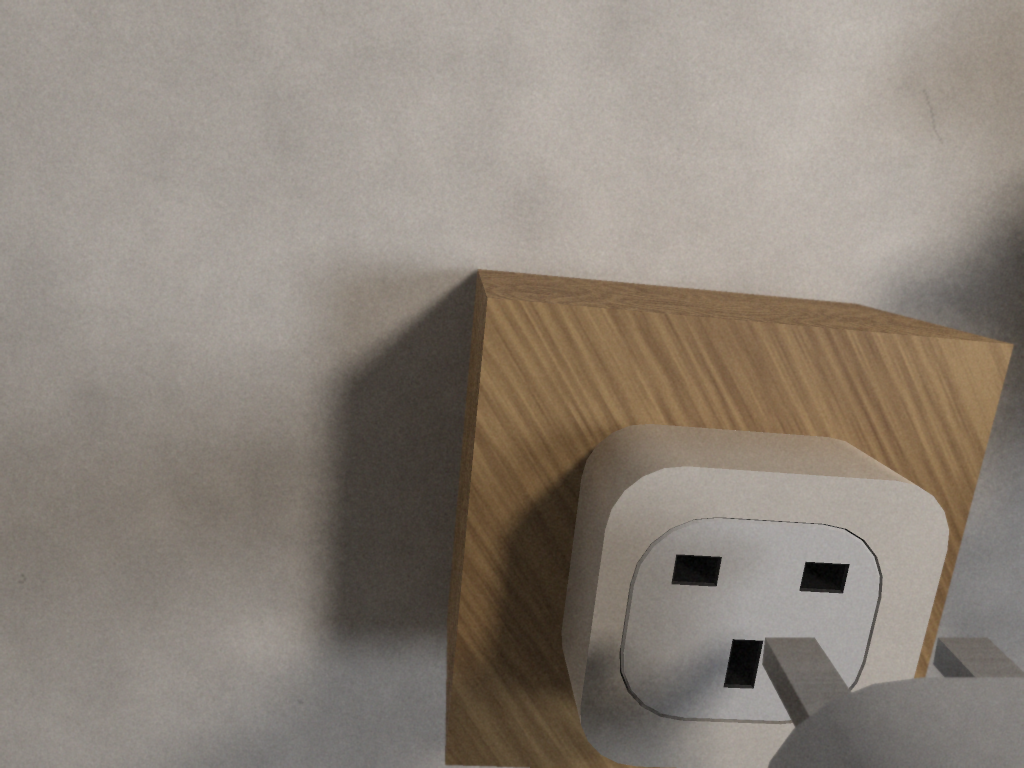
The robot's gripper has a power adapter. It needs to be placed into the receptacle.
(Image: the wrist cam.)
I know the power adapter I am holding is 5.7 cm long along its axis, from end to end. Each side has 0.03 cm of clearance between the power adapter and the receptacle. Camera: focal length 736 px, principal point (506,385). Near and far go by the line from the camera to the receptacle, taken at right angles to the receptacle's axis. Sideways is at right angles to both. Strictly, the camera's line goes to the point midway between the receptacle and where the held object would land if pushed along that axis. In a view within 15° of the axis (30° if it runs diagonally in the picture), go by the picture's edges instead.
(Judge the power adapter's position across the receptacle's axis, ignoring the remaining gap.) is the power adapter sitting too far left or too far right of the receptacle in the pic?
too far right
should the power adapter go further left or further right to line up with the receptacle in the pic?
further left
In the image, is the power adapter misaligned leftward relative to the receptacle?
No
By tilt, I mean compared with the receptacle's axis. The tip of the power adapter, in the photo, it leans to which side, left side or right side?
right
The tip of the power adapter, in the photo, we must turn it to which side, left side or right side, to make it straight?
left
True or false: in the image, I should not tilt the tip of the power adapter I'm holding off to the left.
False
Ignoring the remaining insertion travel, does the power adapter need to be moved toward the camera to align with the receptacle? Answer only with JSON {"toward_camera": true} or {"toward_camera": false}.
{"toward_camera": false}
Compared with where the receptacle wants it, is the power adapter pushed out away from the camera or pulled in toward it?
Pulled in
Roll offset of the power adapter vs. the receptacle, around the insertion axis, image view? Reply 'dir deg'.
ccw 5.6
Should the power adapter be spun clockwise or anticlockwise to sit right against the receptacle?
clockwise
